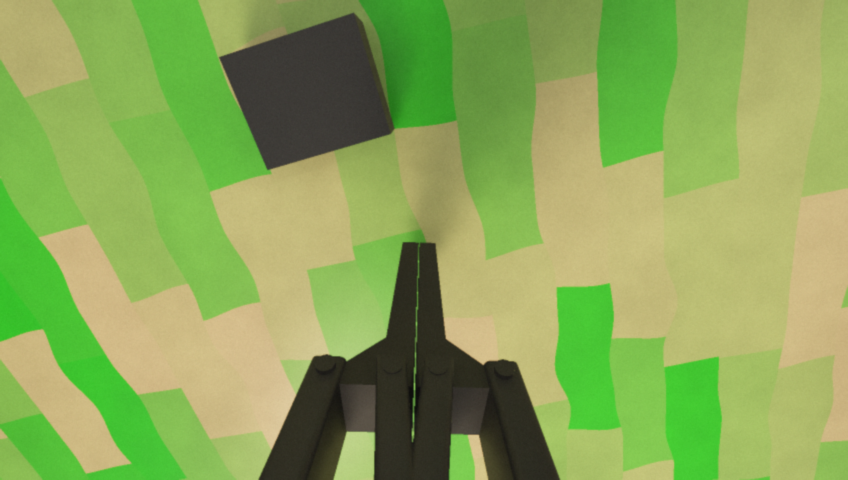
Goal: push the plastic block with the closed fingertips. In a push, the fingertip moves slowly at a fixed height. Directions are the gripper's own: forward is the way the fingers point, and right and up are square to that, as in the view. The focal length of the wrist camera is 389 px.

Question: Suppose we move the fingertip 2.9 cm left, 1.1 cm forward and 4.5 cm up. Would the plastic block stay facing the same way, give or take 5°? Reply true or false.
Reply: true

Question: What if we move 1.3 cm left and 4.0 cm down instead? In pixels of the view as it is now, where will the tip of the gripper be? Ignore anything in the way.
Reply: [384, 340]

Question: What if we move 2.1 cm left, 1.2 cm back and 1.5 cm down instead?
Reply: [356, 318]
